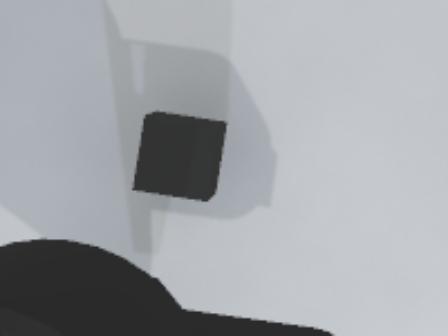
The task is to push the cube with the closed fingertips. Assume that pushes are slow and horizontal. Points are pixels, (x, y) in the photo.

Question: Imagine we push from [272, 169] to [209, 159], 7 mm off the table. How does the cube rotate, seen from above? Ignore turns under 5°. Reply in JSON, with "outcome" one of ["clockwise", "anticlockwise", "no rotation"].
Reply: {"outcome": "no rotation"}
